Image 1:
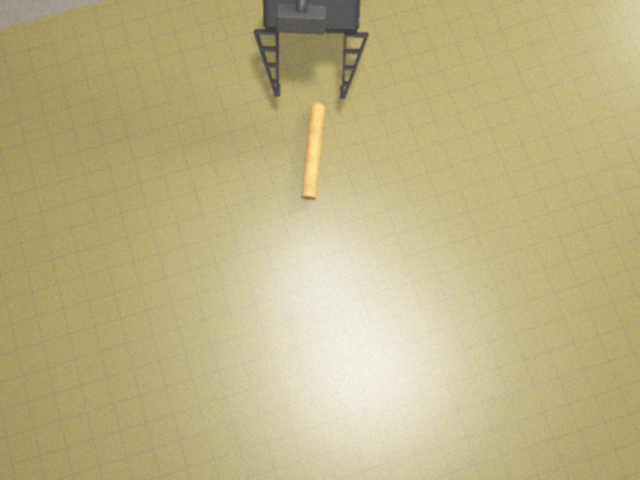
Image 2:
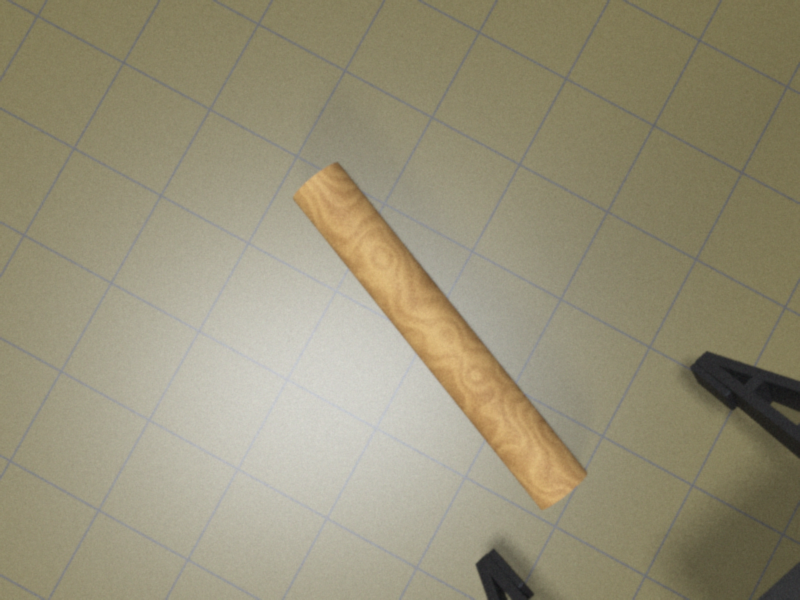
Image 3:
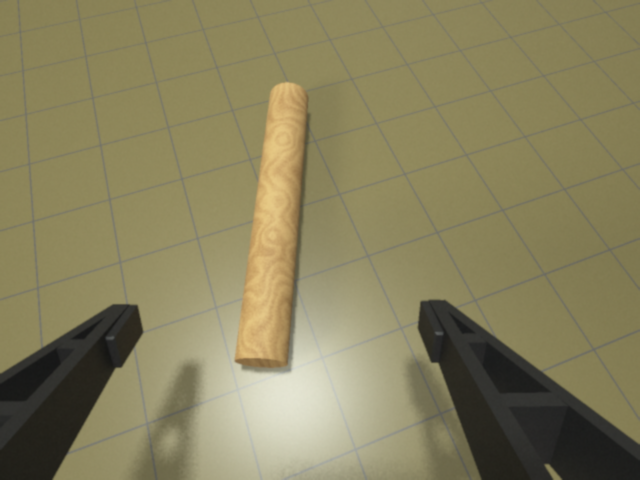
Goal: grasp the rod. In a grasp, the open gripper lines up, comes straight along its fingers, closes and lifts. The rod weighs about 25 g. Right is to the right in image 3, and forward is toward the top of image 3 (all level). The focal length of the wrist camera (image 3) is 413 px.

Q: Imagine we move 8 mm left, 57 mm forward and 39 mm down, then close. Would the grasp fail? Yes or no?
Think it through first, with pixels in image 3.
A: Open fingertips: [181, 213] and [365, 212]
Their height above the table: 14 mm
Way in: clear.
The fingers overlap it by 15 mm from their tips.
Width at the pads: 19 mm
Once gripped, the pads press on it about 5° from head-on.
Weight: about 25 g
Center of mass: [277, 208]
The pads can hold that.
Answer: No

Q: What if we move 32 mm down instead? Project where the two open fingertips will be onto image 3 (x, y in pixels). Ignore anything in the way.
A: [175, 342] and [398, 339]

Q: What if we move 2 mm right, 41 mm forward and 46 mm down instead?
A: [204, 254] and [389, 252]

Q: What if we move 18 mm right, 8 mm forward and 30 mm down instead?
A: [227, 320] and [448, 316]

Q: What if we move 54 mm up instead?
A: [21, 231] and [486, 225]

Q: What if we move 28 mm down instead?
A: [171, 340] and [401, 336]

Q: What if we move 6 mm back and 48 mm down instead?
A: [186, 368] and [392, 364]

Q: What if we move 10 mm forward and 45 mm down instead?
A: [189, 325] and [390, 322]

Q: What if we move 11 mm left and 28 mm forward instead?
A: [124, 231] and [375, 228]
